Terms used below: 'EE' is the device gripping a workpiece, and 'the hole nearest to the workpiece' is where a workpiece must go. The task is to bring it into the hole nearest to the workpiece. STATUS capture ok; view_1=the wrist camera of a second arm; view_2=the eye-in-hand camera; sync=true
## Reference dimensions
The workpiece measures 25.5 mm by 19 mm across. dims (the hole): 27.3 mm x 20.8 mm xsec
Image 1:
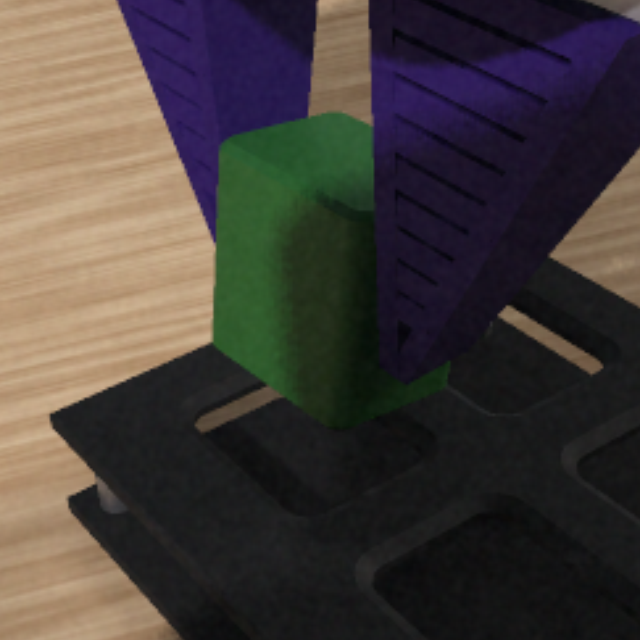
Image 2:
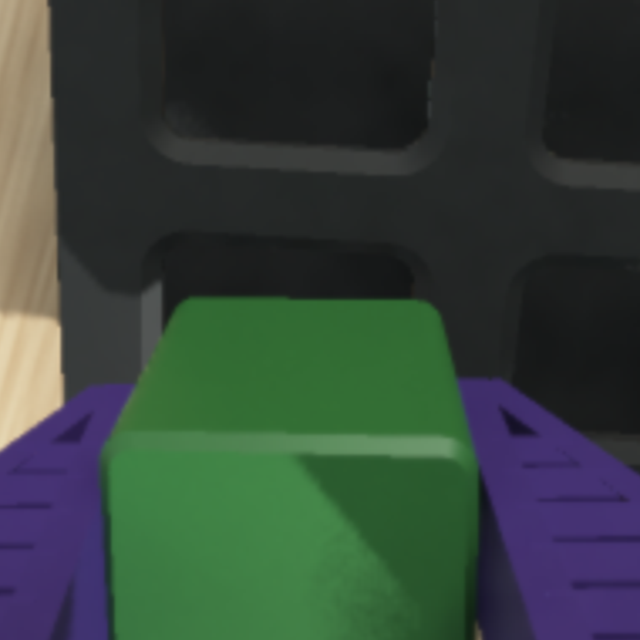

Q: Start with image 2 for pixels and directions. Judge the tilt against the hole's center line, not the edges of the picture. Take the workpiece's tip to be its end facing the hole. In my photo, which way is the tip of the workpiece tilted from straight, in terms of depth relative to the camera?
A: Away from the camera
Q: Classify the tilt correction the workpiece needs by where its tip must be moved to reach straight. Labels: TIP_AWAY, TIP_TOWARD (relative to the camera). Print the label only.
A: TIP_TOWARD
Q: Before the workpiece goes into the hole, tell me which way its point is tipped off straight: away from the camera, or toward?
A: Away
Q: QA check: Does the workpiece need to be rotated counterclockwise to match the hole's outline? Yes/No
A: No
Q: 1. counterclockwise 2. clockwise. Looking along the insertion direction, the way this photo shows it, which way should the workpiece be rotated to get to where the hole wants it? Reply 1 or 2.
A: 2
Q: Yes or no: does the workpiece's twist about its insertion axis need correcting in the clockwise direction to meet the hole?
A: Yes
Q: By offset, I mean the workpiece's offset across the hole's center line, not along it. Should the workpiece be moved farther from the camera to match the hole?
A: Yes
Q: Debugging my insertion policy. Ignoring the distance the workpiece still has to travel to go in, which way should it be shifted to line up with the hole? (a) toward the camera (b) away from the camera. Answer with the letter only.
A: b
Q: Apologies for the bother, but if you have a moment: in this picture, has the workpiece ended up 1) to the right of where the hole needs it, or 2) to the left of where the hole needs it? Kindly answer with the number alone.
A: 1
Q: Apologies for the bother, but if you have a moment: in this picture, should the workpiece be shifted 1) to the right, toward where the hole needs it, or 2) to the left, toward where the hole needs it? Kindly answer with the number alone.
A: 2
